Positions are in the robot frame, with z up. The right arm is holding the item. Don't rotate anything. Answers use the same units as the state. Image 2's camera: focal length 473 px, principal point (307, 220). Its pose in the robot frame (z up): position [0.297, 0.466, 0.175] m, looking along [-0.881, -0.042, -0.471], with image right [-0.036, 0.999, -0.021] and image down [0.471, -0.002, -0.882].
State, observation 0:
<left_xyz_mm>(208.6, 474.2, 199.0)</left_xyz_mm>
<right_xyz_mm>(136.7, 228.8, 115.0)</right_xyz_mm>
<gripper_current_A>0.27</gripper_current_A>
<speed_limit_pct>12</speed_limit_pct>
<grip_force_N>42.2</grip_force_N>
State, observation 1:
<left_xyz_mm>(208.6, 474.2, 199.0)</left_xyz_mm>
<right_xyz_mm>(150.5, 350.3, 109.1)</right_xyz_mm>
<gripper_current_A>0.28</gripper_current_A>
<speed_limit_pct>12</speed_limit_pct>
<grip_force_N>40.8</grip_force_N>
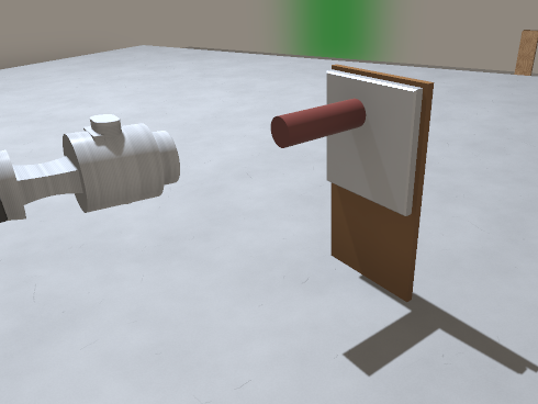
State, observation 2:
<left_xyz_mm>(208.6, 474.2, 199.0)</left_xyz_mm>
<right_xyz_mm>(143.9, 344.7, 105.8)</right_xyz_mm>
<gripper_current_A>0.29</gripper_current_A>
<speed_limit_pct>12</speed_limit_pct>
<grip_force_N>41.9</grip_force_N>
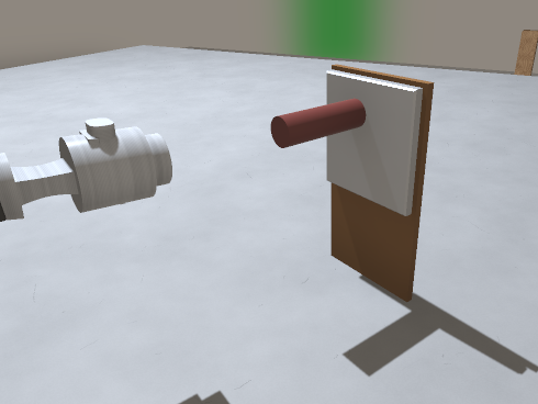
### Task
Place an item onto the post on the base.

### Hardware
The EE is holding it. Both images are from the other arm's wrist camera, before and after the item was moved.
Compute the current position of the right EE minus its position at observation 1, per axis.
(-6.6, -5.6, -3.3)

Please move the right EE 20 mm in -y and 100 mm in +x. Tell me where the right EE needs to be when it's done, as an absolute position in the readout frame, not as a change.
(243.9, 324.7, 105.8)
